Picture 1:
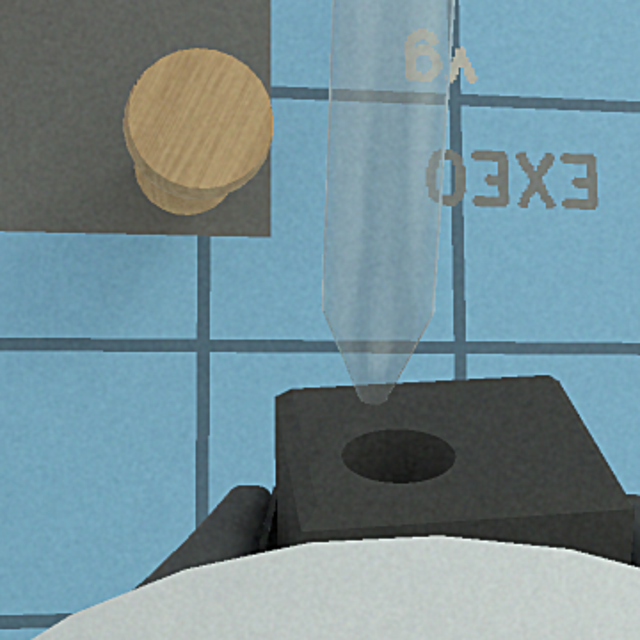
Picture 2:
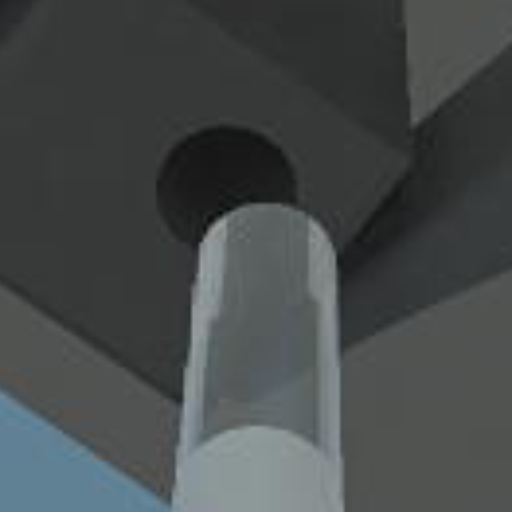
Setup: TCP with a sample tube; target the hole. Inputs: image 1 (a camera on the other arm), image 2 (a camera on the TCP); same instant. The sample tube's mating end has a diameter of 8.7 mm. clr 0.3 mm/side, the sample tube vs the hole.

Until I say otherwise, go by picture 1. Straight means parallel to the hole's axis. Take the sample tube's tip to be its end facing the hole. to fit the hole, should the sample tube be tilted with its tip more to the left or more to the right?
right

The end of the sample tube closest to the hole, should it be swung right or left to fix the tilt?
It should be swung right.
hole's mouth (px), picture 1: (398, 455)
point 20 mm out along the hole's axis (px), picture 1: (403, 222)
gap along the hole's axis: 6 mm
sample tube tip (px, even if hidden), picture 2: (268, 229)
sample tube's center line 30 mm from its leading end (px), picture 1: (392, 24)
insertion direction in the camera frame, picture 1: [-0.02, 0.94, 0.35]
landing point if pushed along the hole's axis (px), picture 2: (270, 195)
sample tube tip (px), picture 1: (373, 397)
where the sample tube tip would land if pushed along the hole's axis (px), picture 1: (372, 466)
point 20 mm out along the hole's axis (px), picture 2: (216, 311)

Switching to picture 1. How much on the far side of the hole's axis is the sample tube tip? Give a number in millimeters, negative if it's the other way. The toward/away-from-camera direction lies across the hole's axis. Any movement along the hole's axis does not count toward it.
-2

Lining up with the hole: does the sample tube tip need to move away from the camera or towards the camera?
away
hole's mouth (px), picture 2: (226, 192)
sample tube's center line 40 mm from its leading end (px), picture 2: (259, 470)

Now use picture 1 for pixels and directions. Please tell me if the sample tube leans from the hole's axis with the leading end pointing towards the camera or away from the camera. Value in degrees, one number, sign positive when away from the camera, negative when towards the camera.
2

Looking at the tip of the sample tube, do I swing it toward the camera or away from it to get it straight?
Toward
